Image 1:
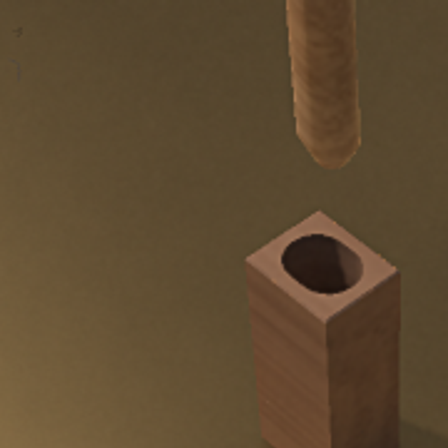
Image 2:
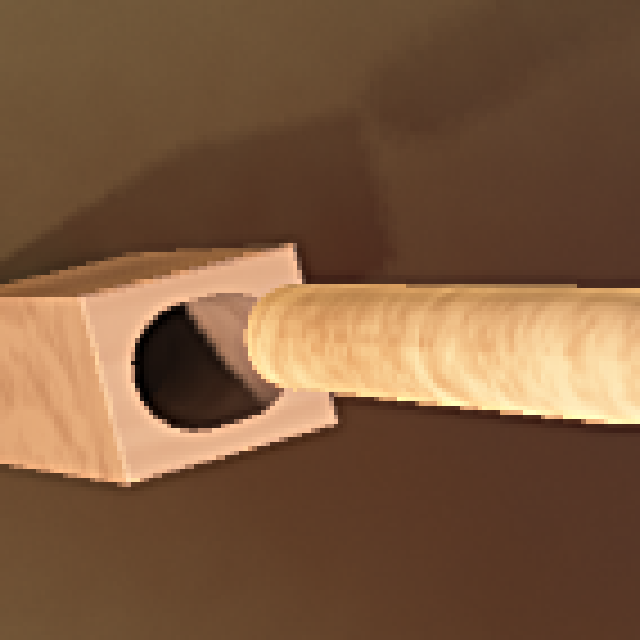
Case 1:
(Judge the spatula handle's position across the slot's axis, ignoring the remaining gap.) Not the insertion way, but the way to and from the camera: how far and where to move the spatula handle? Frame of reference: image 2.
0.8 mm farther from the camera

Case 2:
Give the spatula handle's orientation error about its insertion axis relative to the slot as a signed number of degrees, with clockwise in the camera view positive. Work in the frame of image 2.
15°

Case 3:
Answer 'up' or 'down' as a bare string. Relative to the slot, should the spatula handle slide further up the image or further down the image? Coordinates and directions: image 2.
down
